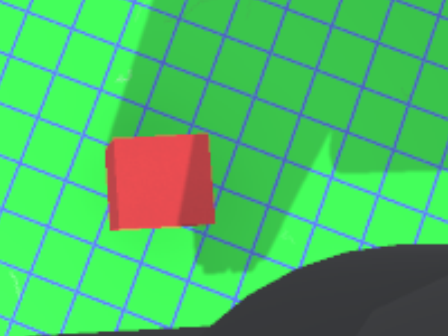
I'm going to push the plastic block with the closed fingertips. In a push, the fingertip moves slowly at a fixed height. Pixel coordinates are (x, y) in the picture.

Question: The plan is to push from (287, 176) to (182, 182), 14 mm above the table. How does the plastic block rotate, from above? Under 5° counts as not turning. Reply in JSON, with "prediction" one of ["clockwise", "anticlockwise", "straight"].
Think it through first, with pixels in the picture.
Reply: In the picture, it goes mostly left.
The center of mass is at (156, 184).
The push's line passes through the center of mass.
Pushing left, through the center of mass, slides it with almost no turn.
Answer: {"prediction": "straight"}
